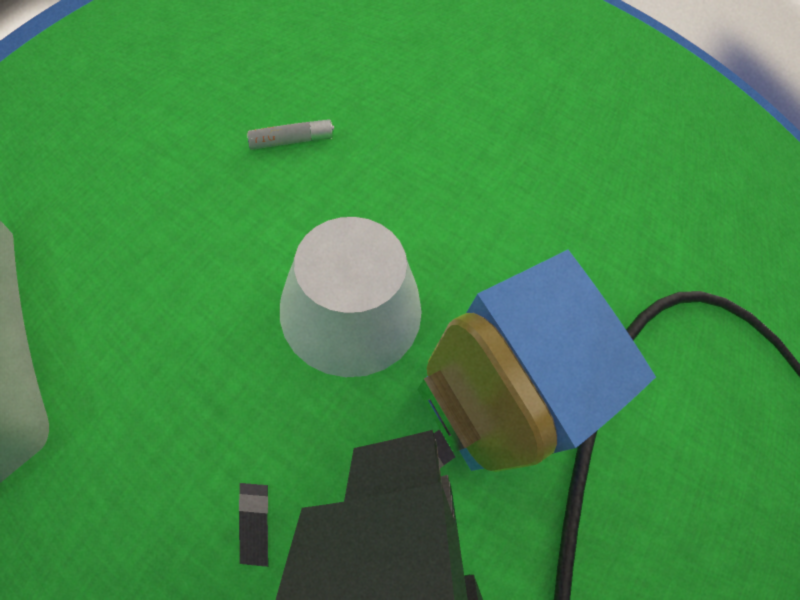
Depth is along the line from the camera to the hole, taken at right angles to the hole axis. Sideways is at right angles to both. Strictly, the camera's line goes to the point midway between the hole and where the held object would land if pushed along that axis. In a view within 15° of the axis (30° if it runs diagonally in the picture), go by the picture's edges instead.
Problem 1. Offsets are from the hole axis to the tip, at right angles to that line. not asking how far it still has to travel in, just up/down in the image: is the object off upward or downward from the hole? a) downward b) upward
a
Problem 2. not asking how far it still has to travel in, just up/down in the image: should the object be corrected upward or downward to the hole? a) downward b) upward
b
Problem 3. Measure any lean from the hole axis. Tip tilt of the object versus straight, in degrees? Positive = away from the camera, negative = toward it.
-5°
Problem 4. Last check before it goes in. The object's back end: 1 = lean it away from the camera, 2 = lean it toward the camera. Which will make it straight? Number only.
2
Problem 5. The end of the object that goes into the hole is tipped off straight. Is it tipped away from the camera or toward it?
toward
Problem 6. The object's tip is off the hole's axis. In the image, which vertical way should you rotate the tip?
Down
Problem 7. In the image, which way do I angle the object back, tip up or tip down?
Tip down
